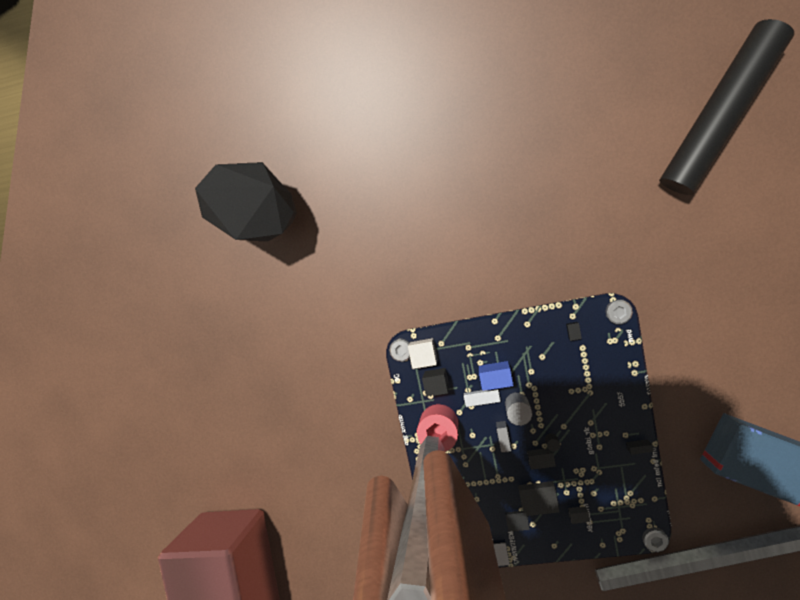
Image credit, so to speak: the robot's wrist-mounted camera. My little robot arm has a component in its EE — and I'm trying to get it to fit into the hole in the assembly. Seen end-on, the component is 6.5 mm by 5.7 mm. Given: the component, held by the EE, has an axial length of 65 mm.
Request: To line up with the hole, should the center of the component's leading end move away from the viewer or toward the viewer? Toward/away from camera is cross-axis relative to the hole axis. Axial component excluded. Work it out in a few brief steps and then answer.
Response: Tip at (432, 446), hole at (437, 434)
Gap along the axis ≈ 11.8 mm
Pushed straight in, it lands at (435, 429)
Its miss has a component of 4.1 px toward the viewer
Scale that way ≈ 3.27 px/mm
Offset = 4.1 / 3.27 = 1.3 mm
=> Away
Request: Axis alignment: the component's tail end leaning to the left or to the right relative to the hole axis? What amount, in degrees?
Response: 1 degree right
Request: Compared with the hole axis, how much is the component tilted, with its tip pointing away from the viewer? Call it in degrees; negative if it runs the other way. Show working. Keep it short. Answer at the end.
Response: If it were straight, the component would be seen about 24° from end-on
It's seen about 18° from end-on
Its tail end leans 24 - 18 = 6° toward the viewer, so its tip points away from the viewer
=> 6
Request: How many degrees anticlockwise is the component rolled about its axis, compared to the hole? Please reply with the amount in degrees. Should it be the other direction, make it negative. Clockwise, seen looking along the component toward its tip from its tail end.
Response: 15
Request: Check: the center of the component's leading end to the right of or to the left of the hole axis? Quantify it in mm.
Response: 0.6 mm left
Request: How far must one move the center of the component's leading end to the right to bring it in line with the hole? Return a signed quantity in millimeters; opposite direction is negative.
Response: 0.6
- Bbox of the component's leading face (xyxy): [420, 435, 443, 457]
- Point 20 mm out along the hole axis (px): (430, 465)
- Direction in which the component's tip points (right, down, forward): [0.09, -0.03, 1.00]
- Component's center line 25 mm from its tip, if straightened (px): (421, 495)
